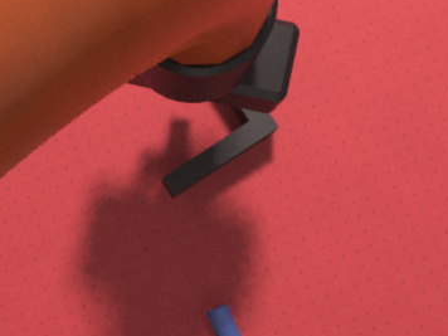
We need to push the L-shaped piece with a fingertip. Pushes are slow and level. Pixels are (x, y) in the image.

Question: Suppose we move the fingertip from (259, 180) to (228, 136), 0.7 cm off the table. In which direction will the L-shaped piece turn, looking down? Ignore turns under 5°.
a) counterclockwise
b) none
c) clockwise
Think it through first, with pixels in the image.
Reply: In the image, it goes mostly up.
The center of mass is at (225, 131).
The push's line passes through the center of mass.
Pushing up, through the center of mass, slides it with almost no turn.
Answer: b
